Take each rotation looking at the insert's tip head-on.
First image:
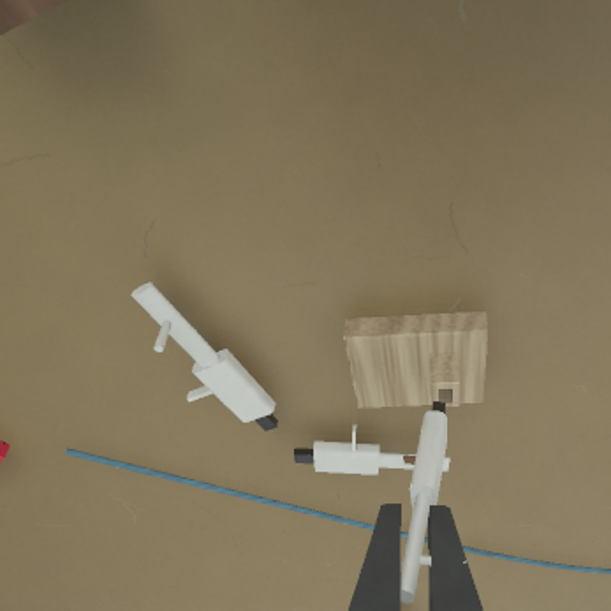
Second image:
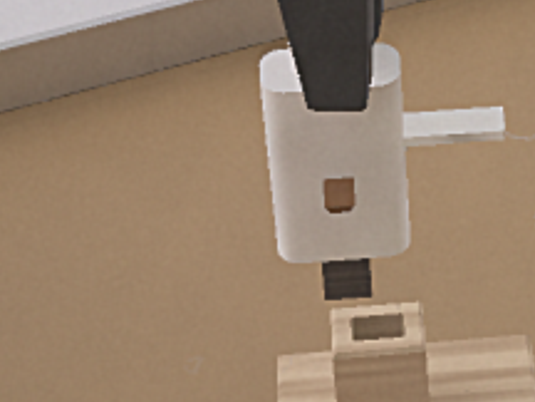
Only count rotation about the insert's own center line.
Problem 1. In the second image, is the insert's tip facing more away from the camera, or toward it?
Away
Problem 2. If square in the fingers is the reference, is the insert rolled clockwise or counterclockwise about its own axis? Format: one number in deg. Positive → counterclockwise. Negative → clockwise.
-8
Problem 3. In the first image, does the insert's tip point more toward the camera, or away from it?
Away
